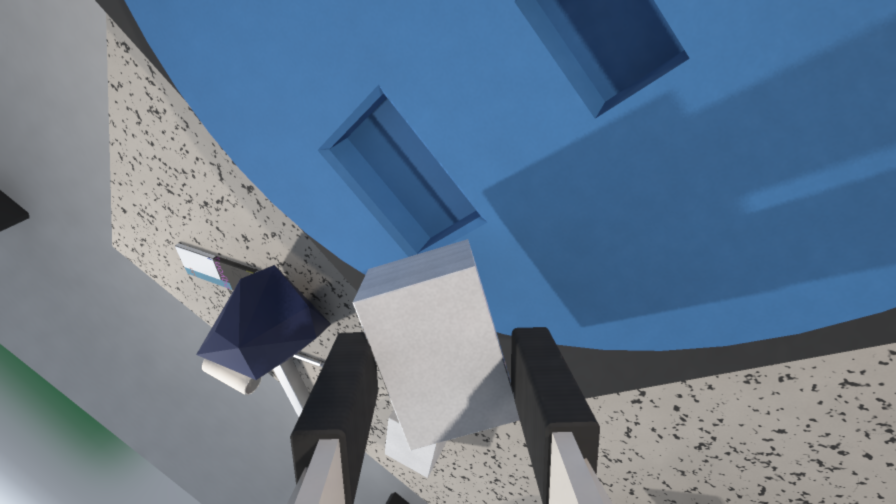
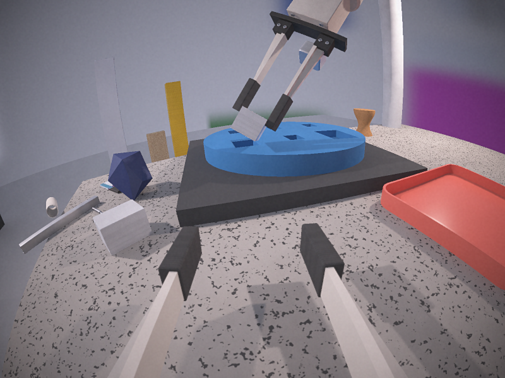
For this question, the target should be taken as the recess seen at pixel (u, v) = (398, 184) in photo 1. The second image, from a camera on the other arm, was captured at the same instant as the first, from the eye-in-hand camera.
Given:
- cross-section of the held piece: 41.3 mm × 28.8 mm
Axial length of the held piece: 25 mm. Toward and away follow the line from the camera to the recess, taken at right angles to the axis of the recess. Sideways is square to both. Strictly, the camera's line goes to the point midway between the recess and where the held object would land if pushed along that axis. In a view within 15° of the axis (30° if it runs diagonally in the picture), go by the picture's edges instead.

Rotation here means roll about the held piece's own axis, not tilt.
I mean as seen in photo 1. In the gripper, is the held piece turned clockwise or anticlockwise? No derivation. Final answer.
anticlockwise
